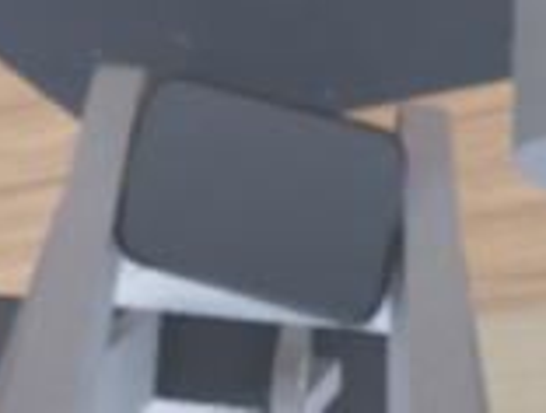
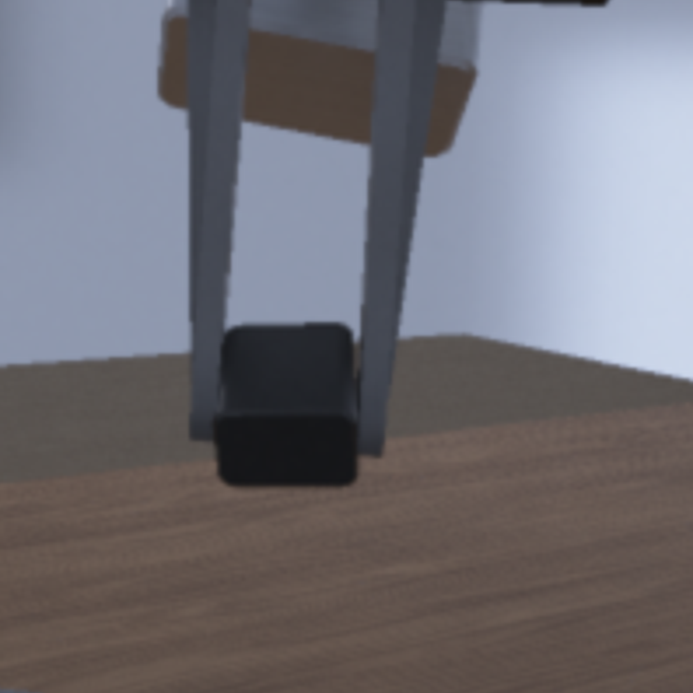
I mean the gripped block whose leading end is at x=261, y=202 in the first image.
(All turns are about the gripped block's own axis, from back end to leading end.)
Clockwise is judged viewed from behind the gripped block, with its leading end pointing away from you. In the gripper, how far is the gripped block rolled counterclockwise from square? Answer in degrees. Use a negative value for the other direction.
-7
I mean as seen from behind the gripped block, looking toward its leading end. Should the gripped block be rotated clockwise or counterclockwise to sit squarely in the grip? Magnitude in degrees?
7° counterclockwise
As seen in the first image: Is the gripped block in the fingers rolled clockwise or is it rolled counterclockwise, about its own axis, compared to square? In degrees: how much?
7° clockwise
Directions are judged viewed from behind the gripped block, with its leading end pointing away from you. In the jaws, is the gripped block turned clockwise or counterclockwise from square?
Clockwise
